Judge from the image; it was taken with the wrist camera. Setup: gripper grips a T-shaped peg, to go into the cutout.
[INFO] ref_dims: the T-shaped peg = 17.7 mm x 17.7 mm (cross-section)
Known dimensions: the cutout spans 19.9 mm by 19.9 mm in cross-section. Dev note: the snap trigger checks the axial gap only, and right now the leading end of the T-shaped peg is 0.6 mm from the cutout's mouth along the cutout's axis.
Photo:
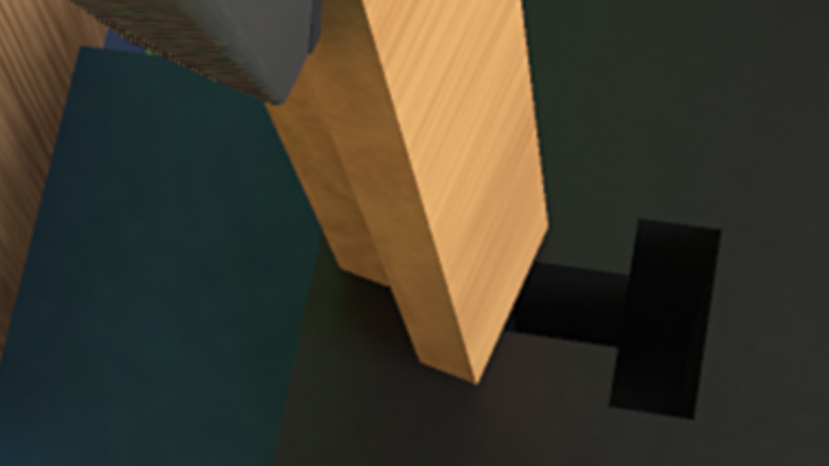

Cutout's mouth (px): (606, 308)
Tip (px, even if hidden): (431, 275)
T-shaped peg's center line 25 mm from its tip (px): (400, 178)
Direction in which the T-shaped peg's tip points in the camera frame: [0.19, 0.28, 0.94]
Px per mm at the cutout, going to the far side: 9.6
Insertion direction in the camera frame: [0.14, 0.28, 0.95]
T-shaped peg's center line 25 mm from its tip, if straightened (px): (414, 178)
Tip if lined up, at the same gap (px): (606, 306)
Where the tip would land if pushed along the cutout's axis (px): (431, 277)

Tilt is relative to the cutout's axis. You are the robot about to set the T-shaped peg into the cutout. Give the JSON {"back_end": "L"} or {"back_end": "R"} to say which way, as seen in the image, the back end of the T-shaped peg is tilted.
{"back_end": "L"}

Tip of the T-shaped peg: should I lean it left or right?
Left.

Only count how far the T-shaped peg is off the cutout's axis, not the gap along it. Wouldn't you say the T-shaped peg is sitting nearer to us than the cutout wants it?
No

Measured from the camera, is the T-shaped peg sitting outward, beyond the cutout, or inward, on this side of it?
Outward

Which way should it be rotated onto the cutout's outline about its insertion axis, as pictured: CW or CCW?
CCW

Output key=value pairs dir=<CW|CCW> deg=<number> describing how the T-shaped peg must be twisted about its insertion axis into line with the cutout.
dir=CCW deg=13.8

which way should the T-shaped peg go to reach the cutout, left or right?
right

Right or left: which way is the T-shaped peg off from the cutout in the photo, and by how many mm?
Left, 17.1 mm
